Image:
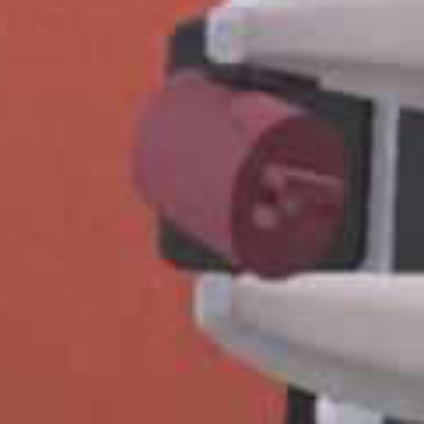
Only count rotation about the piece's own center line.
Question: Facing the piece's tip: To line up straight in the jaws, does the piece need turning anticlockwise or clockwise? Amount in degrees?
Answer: 11° anticlockwise
